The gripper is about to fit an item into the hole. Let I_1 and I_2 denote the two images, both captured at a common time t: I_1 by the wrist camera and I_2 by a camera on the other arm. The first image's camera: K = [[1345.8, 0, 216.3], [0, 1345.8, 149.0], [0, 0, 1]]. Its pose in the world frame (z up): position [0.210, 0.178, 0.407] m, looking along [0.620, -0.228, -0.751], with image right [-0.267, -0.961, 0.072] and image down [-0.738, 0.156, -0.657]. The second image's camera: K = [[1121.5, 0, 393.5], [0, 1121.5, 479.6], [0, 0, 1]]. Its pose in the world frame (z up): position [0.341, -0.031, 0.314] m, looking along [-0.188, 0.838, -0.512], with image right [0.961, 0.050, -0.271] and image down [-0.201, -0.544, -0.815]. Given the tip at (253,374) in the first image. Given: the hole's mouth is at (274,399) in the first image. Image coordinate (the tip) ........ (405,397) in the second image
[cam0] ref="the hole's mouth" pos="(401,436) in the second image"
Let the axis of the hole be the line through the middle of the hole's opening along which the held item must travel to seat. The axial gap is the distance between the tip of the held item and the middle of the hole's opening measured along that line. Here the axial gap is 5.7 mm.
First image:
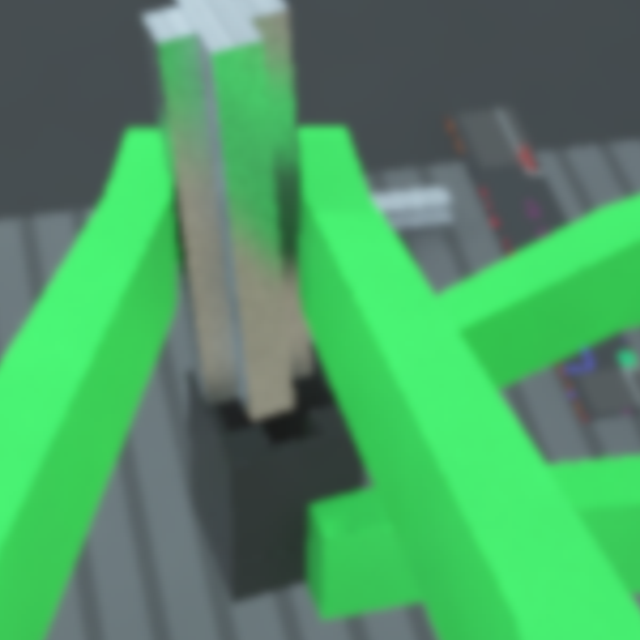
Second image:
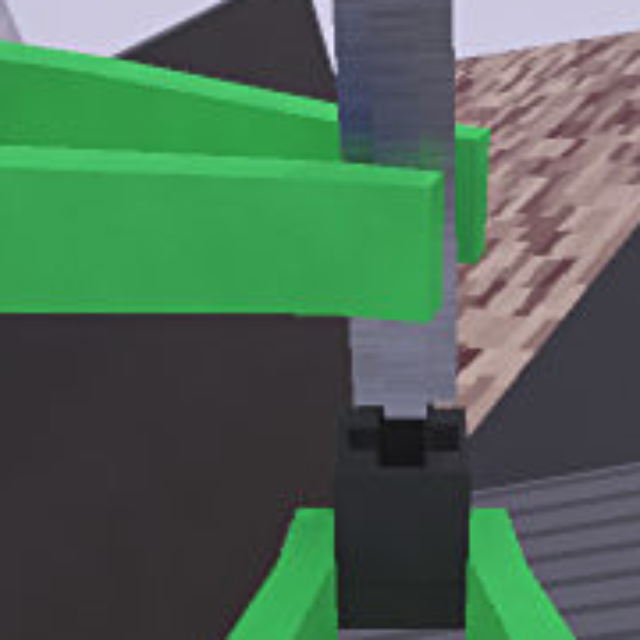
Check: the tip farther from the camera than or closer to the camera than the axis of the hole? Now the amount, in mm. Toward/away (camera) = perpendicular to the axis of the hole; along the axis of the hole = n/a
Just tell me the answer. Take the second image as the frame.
Farther, 3.3 mm

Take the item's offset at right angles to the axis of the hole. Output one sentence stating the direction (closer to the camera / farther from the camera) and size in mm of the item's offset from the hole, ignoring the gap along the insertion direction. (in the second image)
The item is 3.3 mm farther from the camera.

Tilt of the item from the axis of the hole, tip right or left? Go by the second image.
Right

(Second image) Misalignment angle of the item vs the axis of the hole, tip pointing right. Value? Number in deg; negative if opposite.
2

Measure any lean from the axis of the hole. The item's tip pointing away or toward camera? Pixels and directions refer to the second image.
toward

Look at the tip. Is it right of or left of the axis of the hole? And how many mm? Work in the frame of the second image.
Right, 0.6 mm

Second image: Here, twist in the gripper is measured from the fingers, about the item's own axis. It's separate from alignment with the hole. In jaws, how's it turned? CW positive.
-19°

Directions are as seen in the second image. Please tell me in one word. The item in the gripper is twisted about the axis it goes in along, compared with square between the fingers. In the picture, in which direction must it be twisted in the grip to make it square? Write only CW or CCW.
CW
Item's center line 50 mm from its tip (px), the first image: (225,111)
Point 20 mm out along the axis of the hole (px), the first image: (275,301)
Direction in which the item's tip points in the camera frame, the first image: [0.09, 0.79, 0.61]
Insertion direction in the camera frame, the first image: [0.02, 0.83, 0.56]
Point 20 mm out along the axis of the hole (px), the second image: (402,325)
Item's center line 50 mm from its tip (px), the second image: (395,77)
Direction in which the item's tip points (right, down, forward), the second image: [0.03, 0.89, 0.46]
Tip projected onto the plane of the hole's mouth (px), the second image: (405,427)
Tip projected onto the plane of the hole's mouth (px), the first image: (253,401)
